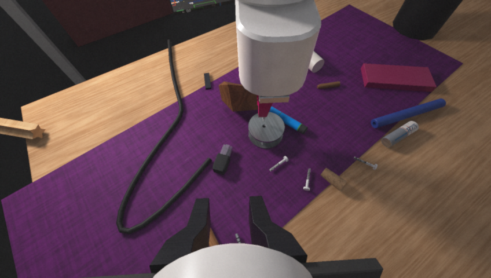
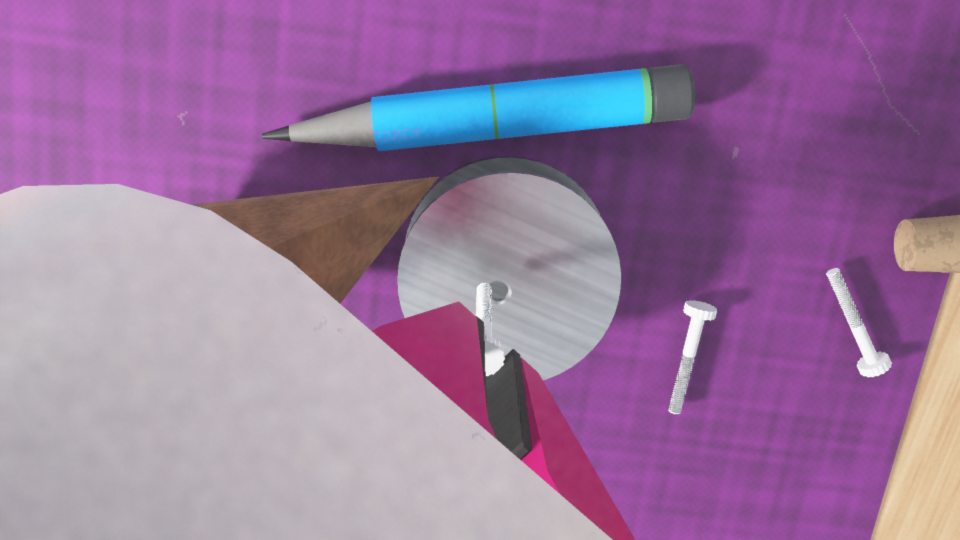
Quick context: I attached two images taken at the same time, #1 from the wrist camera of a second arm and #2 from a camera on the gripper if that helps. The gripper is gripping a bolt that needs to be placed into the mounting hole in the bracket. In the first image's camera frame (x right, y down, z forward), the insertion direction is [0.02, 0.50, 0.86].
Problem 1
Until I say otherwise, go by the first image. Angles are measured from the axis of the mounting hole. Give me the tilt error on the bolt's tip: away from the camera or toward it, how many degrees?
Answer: Away from the camera, 6°
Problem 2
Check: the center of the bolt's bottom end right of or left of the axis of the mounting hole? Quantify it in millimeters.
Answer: 0.7 mm left
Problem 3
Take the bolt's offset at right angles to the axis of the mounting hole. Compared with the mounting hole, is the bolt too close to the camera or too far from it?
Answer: Too far
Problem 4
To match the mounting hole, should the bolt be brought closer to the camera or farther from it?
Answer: Closer
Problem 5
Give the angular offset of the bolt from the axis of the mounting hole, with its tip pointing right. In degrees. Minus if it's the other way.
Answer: 6
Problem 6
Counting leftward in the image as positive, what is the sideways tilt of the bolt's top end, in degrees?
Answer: 6°
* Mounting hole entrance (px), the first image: (264, 126)
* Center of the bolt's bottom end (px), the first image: (264, 120)
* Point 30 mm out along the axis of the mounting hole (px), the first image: (265, 111)
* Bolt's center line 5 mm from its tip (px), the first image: (263, 118)
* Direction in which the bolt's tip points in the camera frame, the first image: [0.14, 0.41, 0.90]
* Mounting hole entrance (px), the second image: (498, 292)
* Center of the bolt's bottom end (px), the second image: (484, 289)
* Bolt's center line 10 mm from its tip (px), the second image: (484, 313)
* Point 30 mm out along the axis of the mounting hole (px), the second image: (503, 346)
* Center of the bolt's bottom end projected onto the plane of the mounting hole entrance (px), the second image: (484, 279)
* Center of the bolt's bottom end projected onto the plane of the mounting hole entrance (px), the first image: (263, 123)
